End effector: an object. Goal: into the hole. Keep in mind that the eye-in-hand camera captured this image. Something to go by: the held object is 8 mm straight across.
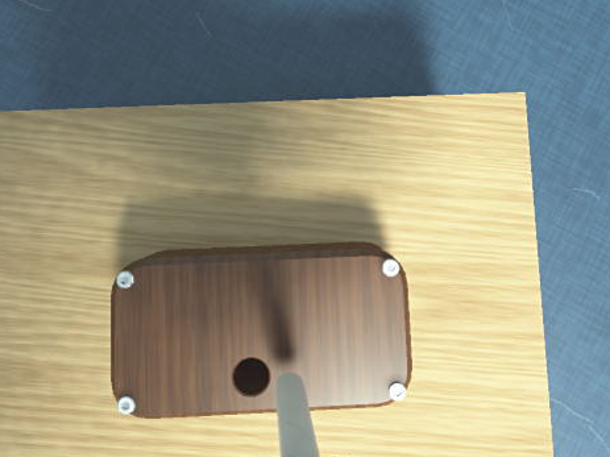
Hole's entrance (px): [251, 376]
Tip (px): [289, 387]
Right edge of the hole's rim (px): [268, 379]
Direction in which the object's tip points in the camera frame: [-0.11, 0.09, 0.99]
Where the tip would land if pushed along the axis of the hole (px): [290, 374]
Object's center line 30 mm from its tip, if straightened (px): [285, 448]
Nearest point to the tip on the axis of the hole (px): [247, 389]
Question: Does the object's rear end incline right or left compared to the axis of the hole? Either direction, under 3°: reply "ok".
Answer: Right
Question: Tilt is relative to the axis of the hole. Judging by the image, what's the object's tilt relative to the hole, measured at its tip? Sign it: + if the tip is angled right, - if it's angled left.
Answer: -5°
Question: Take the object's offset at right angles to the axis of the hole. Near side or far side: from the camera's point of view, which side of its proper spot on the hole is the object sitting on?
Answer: Near side
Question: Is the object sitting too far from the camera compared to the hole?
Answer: No
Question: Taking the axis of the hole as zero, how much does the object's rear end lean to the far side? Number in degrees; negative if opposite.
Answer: -1
